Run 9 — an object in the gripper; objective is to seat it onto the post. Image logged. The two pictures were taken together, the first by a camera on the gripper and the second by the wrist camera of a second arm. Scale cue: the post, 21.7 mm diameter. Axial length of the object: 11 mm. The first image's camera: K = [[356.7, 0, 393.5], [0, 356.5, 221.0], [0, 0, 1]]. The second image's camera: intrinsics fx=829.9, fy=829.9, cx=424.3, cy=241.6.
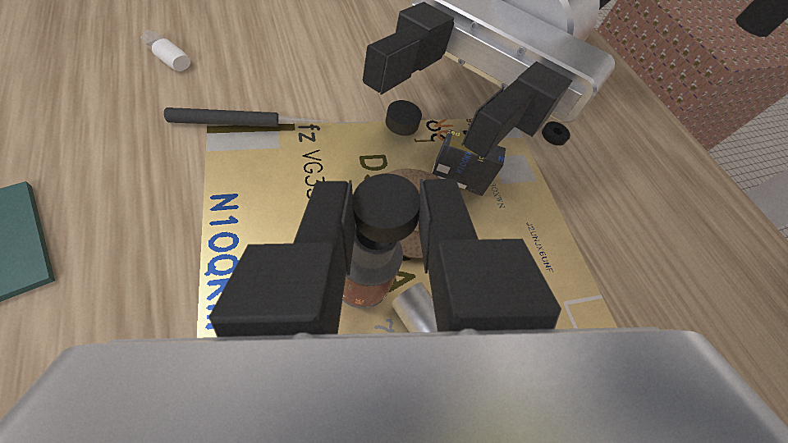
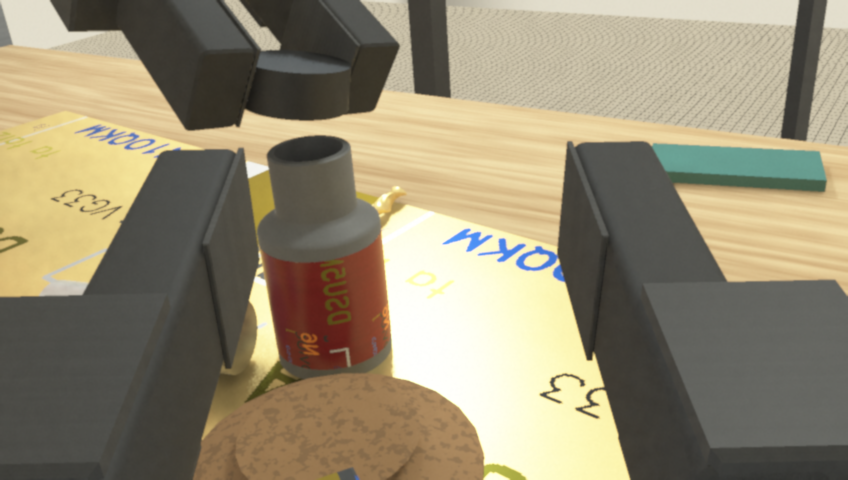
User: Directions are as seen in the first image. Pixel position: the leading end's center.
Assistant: [386, 215]
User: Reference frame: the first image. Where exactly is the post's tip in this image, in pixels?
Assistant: [375, 231]
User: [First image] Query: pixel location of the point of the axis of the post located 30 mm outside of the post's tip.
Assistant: [385, 193]
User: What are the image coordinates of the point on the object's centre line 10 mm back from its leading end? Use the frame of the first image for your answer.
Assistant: [386, 201]
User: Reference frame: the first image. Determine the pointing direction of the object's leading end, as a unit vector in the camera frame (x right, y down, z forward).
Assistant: [0.00, 0.55, 0.84]
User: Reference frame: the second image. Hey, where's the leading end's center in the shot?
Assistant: [294, 106]
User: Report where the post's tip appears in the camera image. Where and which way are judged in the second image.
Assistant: [308, 148]
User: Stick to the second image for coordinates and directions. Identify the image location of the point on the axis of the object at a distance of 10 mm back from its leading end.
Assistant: [296, 66]
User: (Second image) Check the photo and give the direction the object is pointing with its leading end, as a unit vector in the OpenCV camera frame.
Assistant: [-0.10, 0.92, 0.39]
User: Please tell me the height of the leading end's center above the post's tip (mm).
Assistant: 12 mm
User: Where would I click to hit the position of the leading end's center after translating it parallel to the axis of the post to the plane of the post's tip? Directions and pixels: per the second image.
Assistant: [301, 153]
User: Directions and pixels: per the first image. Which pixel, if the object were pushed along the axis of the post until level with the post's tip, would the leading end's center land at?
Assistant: [382, 229]
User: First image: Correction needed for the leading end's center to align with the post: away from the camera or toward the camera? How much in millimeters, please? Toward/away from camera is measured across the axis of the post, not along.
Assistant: Toward, 2 mm
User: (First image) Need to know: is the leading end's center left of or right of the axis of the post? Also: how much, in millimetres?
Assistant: Right, 3 mm
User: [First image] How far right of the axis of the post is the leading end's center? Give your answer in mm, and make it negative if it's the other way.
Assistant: 3
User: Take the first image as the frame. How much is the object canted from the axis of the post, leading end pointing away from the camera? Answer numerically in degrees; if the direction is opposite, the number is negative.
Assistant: -1
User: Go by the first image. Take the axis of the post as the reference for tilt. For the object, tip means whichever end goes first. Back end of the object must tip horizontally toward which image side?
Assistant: Right
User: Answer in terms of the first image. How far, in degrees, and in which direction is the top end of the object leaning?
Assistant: 10° to the left
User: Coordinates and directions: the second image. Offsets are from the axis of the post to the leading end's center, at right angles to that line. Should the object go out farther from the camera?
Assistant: Yes
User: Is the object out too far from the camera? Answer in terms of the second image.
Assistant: No
